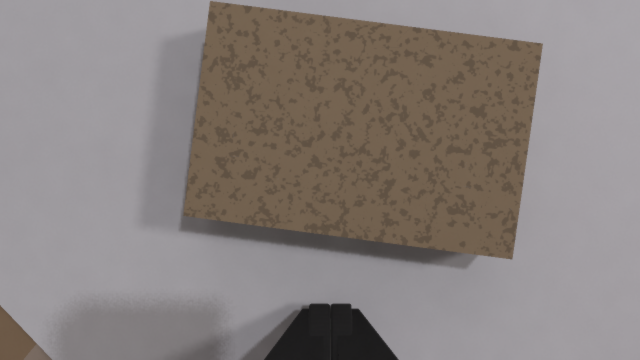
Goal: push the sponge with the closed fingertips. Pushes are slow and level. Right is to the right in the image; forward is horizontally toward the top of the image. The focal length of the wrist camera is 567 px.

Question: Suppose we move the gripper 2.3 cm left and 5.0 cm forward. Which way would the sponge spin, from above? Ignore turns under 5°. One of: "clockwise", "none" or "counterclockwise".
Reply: clockwise

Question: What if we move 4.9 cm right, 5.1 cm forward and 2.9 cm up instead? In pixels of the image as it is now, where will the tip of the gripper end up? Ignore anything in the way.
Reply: (514, 169)

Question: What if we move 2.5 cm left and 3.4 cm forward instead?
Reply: (253, 222)
